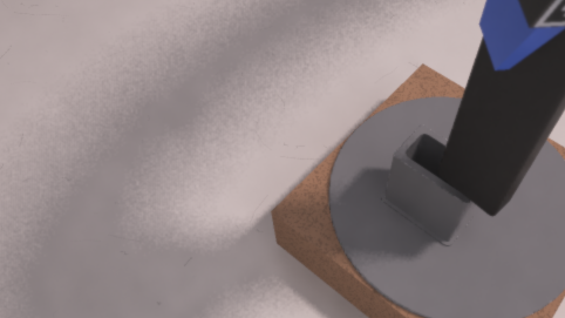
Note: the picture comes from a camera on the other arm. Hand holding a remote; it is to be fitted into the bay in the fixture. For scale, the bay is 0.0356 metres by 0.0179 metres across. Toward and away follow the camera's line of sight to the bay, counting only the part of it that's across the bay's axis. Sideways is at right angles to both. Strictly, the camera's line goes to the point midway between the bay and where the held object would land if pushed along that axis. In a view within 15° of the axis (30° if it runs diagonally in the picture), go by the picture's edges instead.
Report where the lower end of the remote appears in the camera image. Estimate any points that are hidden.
[473, 185]

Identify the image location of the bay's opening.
[443, 162]

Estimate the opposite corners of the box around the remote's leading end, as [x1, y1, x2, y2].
[437, 156, 509, 216]

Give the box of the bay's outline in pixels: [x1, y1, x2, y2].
[402, 131, 484, 195]

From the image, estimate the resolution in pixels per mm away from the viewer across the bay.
1.7

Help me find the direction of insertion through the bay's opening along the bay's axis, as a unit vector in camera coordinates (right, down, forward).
[-0.06, 0.54, 0.84]

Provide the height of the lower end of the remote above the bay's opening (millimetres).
3

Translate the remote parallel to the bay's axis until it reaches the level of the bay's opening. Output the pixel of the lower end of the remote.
[471, 189]

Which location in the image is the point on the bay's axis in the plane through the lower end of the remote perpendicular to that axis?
[444, 158]

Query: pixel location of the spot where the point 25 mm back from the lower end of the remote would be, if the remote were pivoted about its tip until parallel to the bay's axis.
[488, 155]

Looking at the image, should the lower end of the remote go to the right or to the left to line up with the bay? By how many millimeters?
17 mm left

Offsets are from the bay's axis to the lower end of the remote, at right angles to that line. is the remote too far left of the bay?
no

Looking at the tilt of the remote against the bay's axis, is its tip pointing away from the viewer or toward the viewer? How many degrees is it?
1° toward

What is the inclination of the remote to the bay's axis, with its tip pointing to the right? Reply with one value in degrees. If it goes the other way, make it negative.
1

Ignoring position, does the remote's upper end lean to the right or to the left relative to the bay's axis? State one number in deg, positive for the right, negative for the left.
-1

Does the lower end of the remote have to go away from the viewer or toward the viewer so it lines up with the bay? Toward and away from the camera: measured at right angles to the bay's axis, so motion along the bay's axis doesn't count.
Away

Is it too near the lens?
Yes

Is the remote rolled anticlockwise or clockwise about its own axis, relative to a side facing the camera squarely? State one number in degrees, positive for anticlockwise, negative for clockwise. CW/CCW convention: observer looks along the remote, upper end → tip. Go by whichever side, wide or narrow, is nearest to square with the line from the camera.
-17

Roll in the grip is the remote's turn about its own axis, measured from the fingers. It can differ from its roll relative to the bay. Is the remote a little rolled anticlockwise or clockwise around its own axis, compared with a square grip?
Anticlockwise

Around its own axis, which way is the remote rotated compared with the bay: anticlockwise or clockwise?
Clockwise
